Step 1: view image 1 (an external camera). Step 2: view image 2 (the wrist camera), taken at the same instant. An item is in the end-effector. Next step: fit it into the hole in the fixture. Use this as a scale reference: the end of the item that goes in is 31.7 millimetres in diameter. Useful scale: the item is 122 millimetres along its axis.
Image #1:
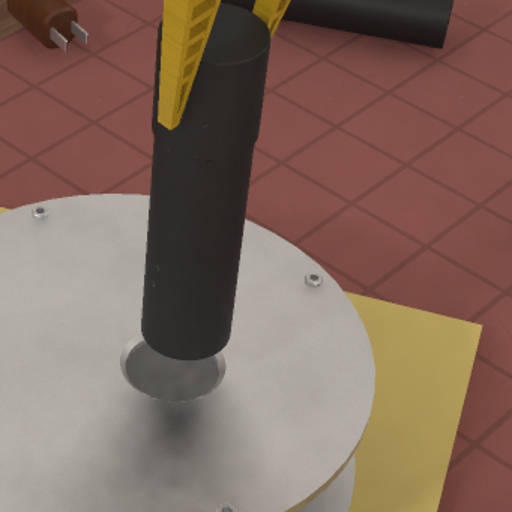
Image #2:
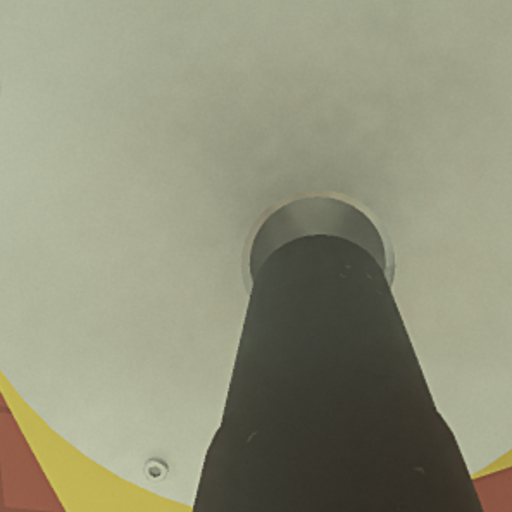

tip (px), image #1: (185, 328)
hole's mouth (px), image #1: (172, 363)
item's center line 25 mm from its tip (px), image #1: (190, 276)
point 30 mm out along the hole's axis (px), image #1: (178, 302)
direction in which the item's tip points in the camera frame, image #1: [-0.02, 0.72, 0.69]
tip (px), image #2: (320, 302)
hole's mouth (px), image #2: (318, 265)
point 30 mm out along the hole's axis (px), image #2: (320, 297)
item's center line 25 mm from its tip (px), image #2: (322, 337)
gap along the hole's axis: 0.020 m
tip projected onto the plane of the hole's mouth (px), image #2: (318, 281)
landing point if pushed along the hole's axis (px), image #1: (182, 368)

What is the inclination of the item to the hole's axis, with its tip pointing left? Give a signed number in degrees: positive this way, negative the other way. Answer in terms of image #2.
0

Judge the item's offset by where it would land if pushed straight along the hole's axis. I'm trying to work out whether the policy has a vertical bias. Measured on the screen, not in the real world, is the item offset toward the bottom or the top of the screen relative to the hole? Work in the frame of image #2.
Bottom

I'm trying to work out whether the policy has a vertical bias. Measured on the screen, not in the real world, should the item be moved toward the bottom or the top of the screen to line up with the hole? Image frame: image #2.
Top
